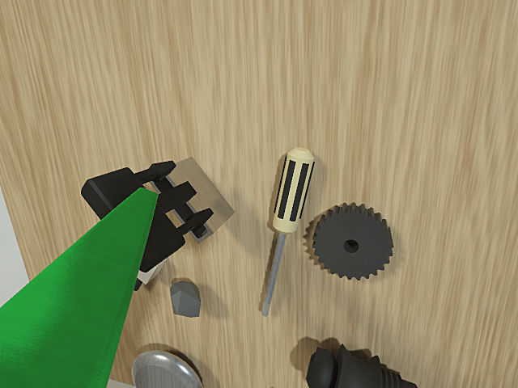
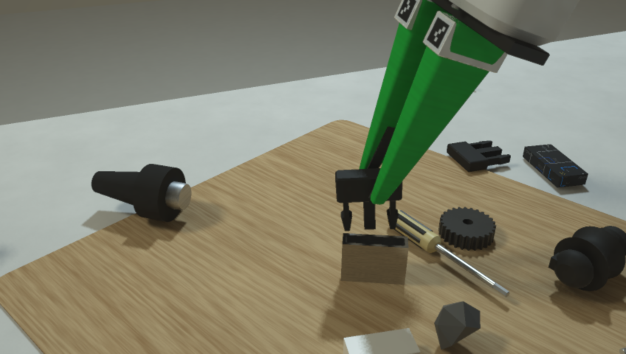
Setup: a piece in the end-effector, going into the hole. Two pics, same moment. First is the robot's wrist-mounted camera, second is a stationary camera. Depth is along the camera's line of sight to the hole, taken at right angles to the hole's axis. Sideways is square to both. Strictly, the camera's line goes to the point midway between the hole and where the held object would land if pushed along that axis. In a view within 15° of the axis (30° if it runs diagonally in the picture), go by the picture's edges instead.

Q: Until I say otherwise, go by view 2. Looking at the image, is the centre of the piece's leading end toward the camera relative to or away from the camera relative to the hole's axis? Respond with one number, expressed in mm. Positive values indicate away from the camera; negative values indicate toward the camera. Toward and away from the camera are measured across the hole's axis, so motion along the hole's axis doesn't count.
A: 11.5
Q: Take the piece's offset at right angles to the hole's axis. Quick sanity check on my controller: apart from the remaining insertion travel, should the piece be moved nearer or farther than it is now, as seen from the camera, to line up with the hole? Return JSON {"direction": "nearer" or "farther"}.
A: {"direction": "nearer"}
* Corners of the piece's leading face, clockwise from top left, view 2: (344, 223), (394, 221), (395, 229), (344, 231)
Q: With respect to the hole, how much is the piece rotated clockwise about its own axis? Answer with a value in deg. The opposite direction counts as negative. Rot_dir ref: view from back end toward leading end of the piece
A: -3
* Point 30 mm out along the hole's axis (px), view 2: (378, 199)
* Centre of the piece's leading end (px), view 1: (189, 190)
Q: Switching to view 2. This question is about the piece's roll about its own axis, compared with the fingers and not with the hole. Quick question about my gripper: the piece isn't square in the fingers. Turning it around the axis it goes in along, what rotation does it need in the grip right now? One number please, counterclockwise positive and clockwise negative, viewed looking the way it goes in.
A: 18°
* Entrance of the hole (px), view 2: (375, 240)
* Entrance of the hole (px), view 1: (180, 207)
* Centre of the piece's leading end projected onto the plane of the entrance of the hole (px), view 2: (369, 229)
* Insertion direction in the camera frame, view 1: [0.30, -0.31, 0.90]
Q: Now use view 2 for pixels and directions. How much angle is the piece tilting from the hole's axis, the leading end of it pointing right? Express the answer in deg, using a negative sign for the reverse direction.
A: 4
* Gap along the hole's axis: 2.3 mm
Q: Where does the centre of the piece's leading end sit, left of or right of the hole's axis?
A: Left
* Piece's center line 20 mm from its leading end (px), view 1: (159, 205)
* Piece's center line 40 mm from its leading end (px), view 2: (368, 177)
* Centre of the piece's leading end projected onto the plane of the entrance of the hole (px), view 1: (191, 189)
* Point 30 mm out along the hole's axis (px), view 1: (143, 231)
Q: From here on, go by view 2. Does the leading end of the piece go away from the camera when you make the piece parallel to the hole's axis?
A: No
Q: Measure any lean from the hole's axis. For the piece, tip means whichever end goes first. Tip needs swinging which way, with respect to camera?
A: Toward the camera.
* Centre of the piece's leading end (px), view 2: (369, 226)
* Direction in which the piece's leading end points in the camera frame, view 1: [0.44, -0.32, 0.84]
